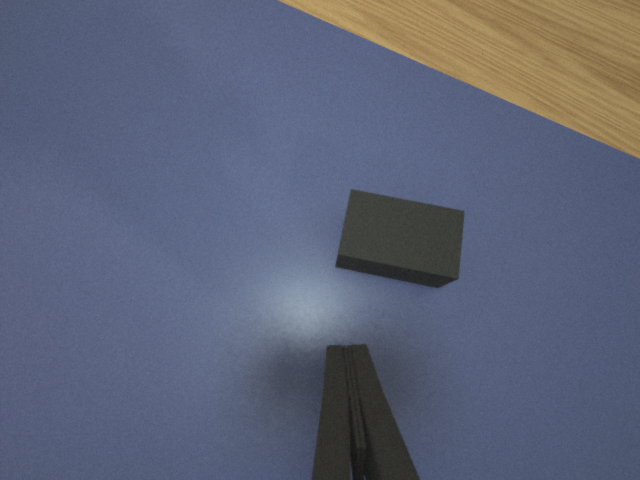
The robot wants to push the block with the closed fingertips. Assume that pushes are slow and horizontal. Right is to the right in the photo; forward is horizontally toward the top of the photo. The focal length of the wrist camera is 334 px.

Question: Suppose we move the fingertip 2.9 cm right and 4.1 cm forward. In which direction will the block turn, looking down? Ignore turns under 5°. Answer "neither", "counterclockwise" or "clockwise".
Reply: counterclockwise
